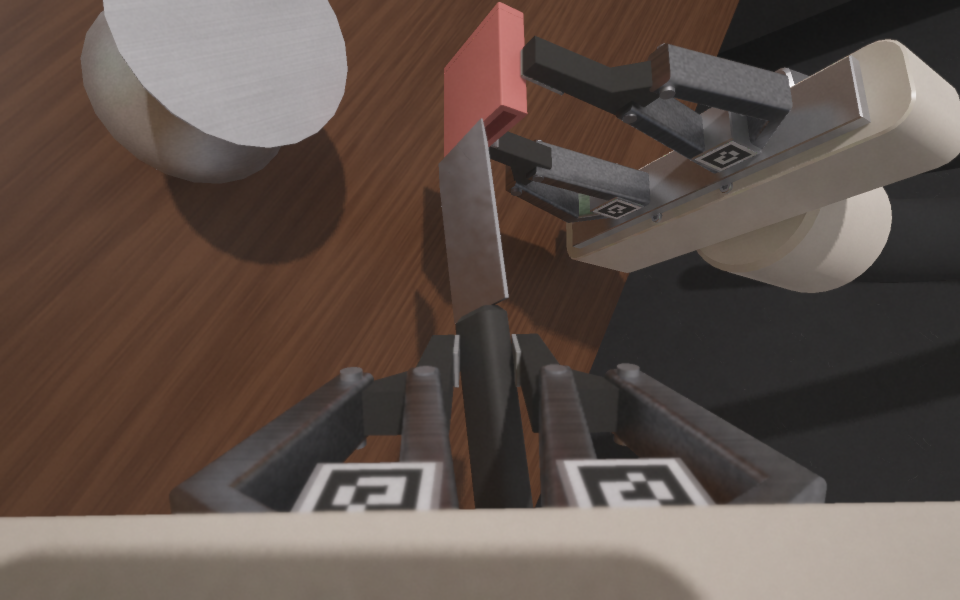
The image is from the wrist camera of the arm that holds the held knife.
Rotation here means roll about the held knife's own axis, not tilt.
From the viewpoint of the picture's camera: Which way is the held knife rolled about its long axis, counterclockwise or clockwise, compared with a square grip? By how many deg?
31 degrees clockwise
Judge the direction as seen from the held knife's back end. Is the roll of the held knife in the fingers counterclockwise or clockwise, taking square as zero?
Clockwise
